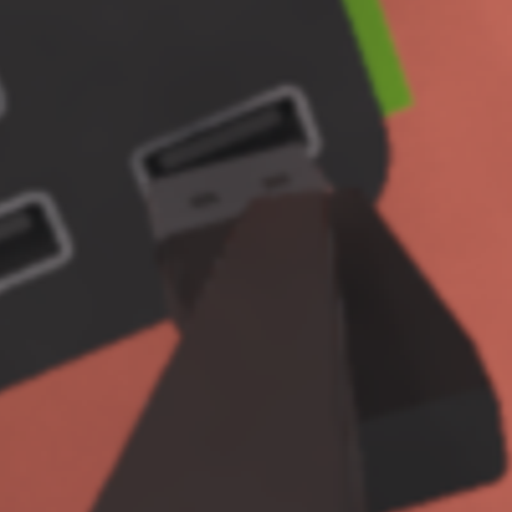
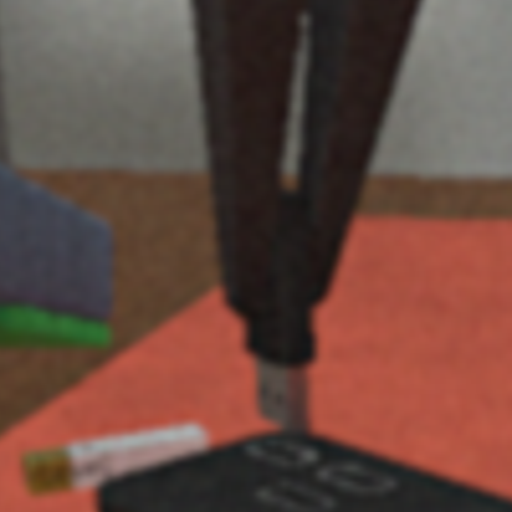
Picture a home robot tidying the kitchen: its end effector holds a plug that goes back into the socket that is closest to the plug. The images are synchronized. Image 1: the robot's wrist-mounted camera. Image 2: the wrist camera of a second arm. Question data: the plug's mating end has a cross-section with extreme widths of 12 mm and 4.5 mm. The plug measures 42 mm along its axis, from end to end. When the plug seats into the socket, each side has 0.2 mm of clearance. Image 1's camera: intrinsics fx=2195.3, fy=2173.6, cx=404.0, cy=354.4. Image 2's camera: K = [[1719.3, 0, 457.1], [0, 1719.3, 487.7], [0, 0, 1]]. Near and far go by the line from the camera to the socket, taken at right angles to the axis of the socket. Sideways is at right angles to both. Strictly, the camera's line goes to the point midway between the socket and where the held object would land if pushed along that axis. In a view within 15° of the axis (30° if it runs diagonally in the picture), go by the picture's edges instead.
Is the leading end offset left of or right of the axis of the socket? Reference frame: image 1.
left

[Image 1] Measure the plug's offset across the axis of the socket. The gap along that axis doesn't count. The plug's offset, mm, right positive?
-1 mm

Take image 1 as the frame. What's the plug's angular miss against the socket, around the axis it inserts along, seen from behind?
9 degrees clockwise

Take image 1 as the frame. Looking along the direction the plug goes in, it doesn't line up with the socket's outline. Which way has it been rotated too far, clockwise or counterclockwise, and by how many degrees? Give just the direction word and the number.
clockwise 9
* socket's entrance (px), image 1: (226,152)
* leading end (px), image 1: (227,188)
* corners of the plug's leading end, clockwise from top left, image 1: (142,181), (301,140), (310,195), (154,235)
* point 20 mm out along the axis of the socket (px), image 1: (293,260)
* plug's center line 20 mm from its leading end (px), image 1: (297,304)
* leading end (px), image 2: (284,423)
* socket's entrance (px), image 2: (281,452)
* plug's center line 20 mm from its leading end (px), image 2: (277,314)
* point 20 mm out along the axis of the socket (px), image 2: (275,345)
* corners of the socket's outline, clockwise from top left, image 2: (249,448), (271,441), (314,456), (292,463)
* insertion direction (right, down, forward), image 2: [0.02, 0.94, 0.35]
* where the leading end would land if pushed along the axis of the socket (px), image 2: (286,454)
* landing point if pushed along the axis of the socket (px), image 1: (210,158)
